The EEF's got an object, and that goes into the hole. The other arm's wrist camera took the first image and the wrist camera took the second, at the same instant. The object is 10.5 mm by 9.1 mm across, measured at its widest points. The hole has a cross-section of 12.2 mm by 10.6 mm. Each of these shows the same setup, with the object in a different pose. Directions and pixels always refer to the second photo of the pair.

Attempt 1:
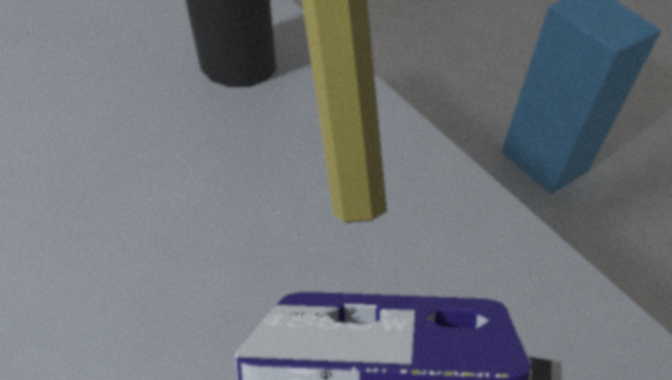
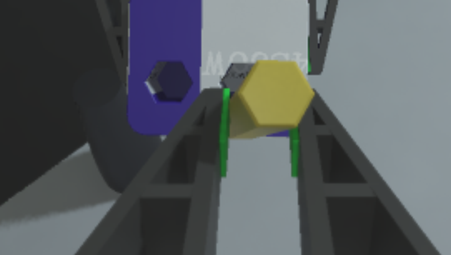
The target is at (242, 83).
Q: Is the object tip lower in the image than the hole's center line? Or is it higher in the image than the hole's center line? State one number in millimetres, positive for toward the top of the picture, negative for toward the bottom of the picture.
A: -7
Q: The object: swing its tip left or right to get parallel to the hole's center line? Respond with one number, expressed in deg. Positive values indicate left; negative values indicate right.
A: -6

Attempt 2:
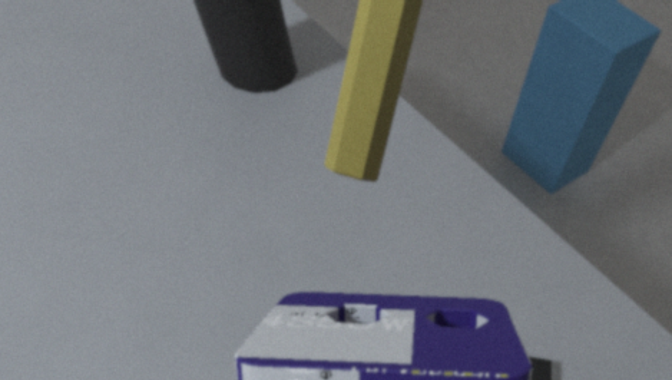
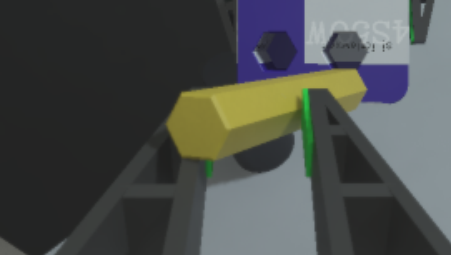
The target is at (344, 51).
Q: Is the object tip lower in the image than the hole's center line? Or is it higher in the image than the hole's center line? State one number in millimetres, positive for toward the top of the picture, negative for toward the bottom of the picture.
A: -8
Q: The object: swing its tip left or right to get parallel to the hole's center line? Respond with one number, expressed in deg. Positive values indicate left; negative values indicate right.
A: 14

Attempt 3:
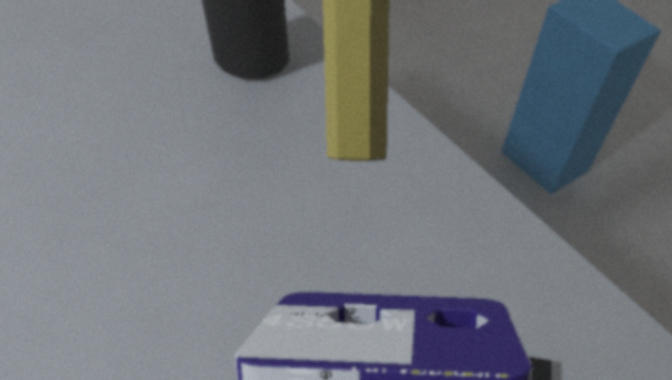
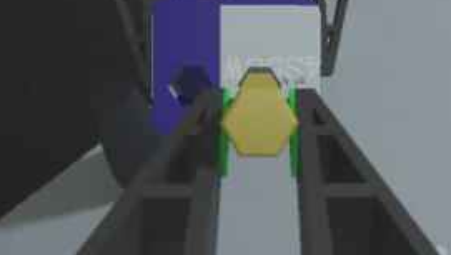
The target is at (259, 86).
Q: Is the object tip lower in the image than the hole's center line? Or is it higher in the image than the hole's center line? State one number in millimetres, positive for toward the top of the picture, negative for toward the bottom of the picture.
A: 0
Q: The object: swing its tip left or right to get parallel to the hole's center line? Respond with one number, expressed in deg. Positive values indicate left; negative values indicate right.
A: 0
